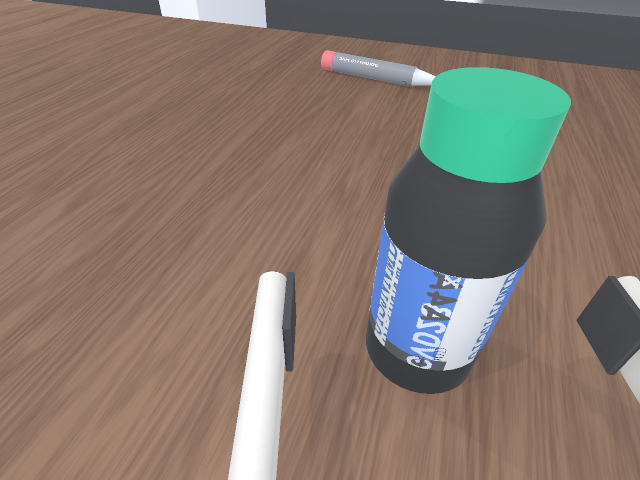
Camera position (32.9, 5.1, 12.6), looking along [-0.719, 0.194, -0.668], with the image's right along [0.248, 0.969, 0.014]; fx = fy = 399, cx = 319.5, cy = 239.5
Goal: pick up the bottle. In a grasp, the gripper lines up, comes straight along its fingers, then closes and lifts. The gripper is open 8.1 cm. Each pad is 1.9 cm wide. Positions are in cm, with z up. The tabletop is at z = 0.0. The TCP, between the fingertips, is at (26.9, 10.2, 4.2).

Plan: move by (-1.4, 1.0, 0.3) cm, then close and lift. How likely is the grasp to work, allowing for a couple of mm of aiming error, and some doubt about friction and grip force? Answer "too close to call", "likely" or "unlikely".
likely

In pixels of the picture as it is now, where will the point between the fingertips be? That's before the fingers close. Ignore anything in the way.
(455, 247)

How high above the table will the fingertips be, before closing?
4.5 cm

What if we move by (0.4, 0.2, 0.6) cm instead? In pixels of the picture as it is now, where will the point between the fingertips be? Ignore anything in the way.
(464, 290)

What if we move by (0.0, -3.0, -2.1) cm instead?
(334, 362)
